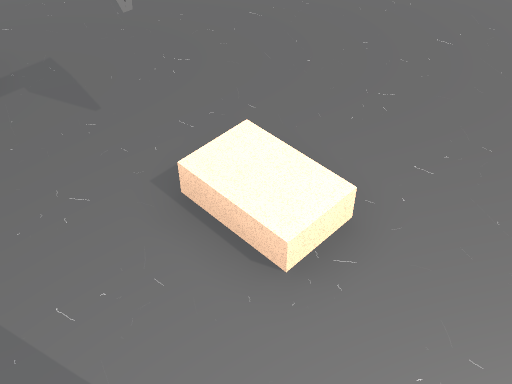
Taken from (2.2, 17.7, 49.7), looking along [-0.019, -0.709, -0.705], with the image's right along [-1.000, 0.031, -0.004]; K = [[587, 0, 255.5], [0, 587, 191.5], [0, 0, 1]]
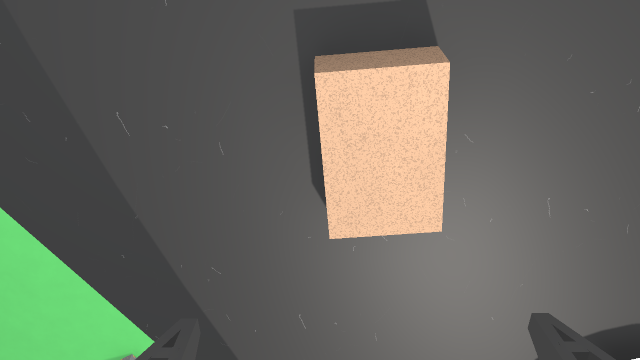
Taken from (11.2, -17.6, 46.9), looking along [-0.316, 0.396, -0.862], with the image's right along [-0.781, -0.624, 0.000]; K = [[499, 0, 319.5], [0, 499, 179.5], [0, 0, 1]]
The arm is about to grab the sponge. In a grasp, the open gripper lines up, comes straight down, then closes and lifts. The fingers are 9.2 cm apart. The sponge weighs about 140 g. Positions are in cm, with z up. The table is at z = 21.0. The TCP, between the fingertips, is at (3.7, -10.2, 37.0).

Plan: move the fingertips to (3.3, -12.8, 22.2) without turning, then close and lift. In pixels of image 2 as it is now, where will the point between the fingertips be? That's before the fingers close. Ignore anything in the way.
(381, 80)

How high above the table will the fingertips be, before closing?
1.2 cm

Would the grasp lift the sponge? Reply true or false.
true
